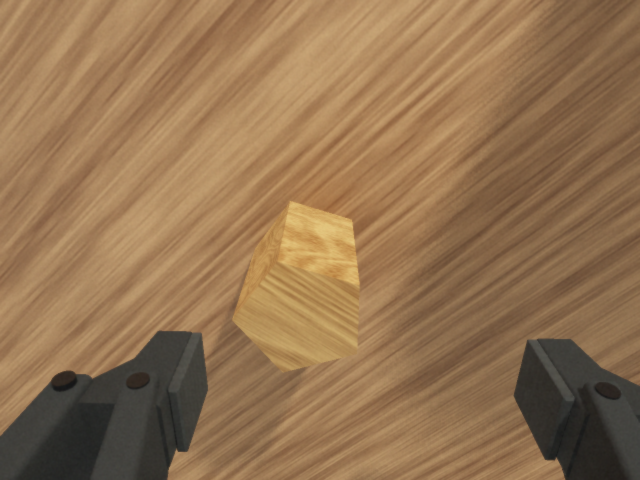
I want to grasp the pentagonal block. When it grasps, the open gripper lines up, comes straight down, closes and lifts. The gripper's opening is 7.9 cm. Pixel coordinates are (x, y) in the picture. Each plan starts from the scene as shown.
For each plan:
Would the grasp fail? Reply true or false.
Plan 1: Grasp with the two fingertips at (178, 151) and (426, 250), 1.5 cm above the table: true
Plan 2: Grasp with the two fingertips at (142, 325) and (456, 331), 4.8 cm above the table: true
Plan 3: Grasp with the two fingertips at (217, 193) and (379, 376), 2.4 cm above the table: false
